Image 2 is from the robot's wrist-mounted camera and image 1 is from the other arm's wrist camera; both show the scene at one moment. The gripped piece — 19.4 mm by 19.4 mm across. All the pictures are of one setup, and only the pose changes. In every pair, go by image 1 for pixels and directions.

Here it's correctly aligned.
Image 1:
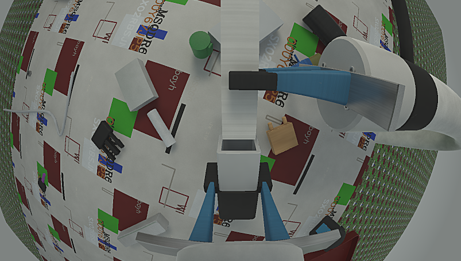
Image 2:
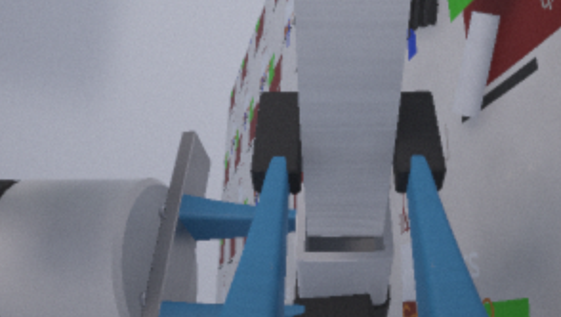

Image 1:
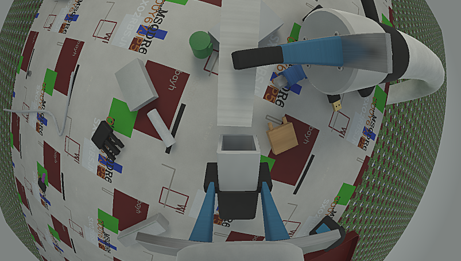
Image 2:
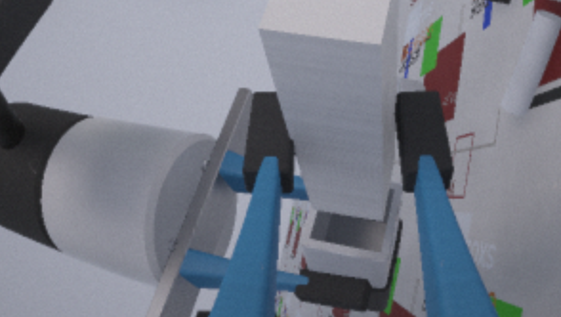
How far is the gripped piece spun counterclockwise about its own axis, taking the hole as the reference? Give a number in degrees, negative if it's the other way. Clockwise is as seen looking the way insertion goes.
1

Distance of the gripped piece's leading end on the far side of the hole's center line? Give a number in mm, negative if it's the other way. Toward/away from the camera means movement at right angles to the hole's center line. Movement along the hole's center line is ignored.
0.1

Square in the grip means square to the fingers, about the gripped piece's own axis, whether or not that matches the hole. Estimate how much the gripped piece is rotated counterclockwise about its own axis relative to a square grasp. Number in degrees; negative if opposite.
-13

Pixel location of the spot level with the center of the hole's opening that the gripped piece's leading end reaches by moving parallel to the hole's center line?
(233,142)

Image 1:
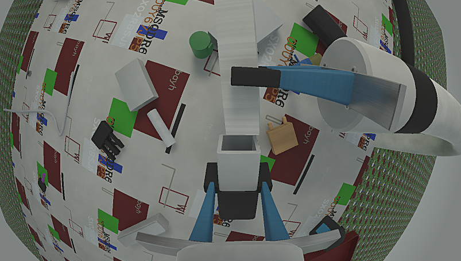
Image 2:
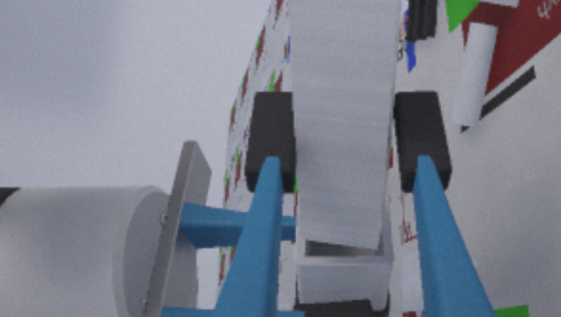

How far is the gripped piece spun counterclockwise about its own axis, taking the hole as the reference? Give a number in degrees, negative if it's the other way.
-10

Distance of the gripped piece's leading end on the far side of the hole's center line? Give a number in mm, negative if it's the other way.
0.4

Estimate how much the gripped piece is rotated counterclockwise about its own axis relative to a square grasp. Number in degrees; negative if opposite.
-10

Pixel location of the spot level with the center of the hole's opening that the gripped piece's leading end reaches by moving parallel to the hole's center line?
(243,142)
